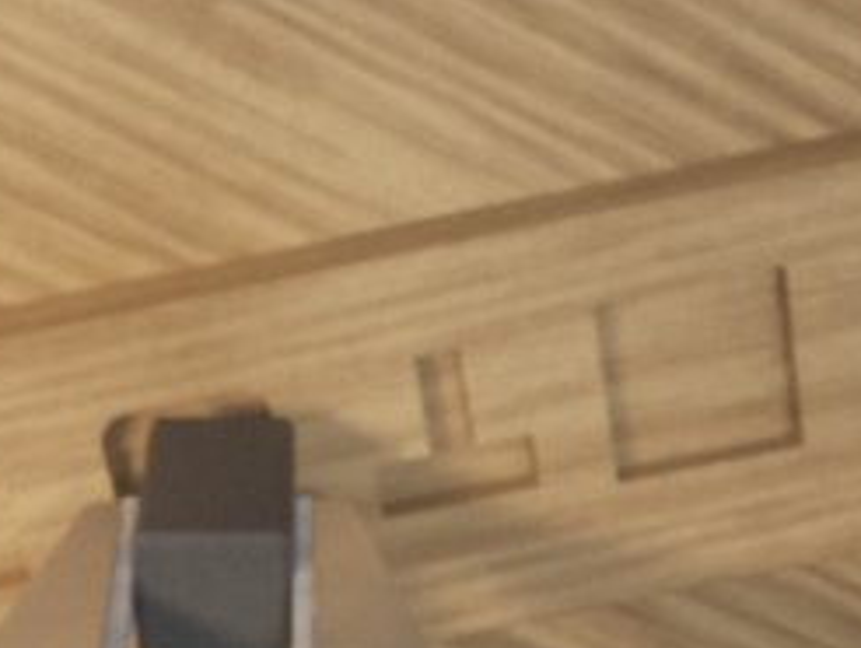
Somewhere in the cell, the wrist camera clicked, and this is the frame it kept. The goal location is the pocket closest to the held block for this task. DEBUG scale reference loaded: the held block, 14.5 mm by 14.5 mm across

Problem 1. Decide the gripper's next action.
Swing the held block's back end 5.3 degrees right and 8.7 degrees toward the camera, pivoting on its tip. Roll it 10.7 degrees counterclockwise, as seen from its back end. Move the held block 2.6 mm left and 2.2 mm away from the camera. Then guide it straight in.
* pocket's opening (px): [198, 481]
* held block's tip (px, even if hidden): [223, 475]
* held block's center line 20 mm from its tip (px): [214, 586]
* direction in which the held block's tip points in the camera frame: [0.01, -0.50, 0.86]
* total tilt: 10.2 degrees
